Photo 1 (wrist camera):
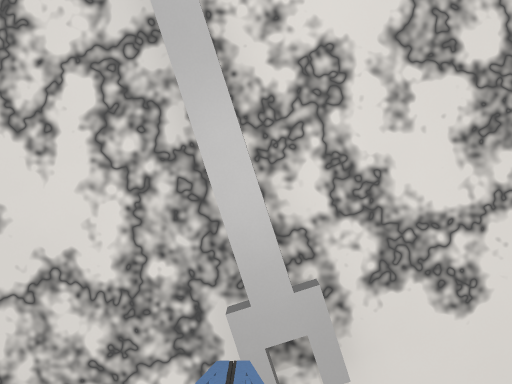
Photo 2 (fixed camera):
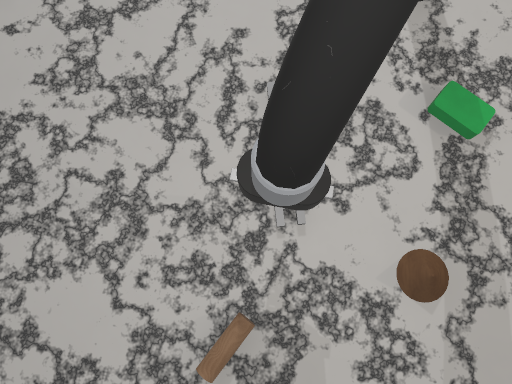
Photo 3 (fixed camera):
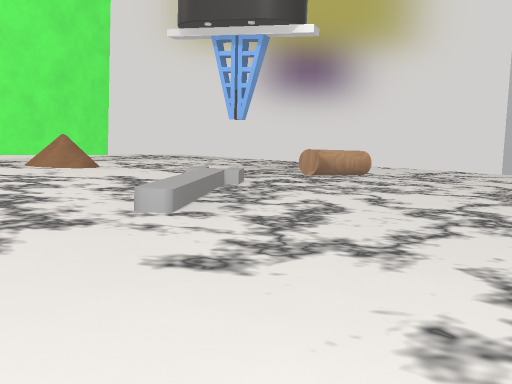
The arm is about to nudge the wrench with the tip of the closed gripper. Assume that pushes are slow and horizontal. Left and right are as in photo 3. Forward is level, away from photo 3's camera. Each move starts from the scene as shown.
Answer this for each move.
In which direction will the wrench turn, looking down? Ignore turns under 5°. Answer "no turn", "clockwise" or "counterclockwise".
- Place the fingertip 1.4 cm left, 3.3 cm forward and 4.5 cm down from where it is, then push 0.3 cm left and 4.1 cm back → no turn
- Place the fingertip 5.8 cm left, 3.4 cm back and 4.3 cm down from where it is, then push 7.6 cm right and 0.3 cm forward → clockwise
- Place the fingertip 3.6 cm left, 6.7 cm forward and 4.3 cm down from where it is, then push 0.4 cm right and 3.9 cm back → no turn
